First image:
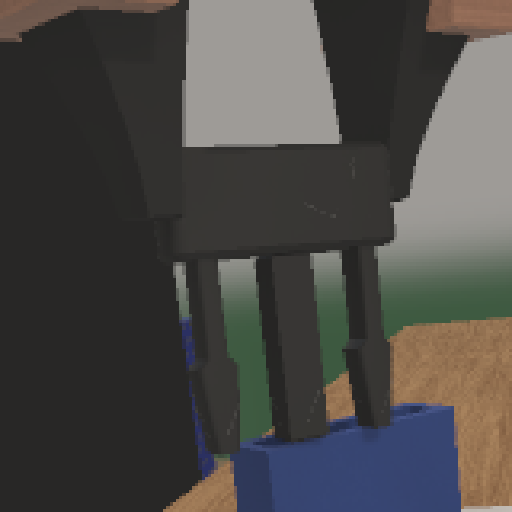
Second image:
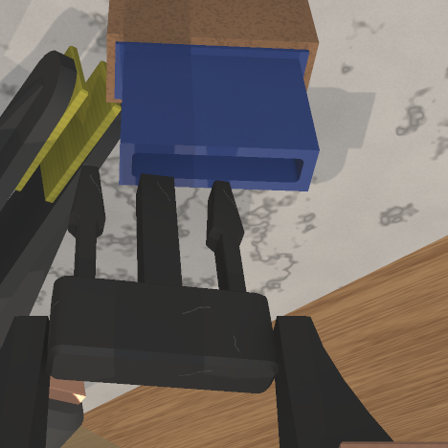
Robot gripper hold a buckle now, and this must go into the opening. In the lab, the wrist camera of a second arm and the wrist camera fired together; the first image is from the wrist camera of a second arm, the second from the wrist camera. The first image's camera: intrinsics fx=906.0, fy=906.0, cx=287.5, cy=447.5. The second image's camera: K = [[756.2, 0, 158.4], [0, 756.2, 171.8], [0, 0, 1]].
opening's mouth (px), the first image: (345, 424)
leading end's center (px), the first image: (301, 438)
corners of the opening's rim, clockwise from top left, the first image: (249, 442), (408, 405), (433, 408), (272, 447)
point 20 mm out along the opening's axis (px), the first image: (334, 310)
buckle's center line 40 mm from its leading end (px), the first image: (274, 186)
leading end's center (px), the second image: (154, 184)
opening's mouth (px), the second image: (217, 168)
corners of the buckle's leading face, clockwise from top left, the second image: (82, 164), (230, 181), (222, 203), (78, 187)
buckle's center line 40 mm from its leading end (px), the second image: (162, 346)
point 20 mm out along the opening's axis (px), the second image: (223, 243)
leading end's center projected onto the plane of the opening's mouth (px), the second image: (154, 182)
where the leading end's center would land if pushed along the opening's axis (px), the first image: (302, 442)

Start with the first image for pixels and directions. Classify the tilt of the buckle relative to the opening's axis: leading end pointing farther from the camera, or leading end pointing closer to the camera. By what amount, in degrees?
closer, 3.1 deg

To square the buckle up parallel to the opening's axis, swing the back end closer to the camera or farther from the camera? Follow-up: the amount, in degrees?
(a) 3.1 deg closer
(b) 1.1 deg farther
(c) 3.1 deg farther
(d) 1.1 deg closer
a

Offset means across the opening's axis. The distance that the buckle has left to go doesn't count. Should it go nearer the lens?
No

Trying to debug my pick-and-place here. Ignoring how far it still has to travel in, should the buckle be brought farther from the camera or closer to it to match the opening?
Farther

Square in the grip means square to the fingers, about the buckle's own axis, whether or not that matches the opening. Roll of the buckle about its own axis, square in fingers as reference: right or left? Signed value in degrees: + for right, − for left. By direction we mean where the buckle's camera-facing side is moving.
-10.9

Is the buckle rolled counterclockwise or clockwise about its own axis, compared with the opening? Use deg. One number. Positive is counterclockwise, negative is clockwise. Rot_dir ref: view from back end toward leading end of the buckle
-7.8
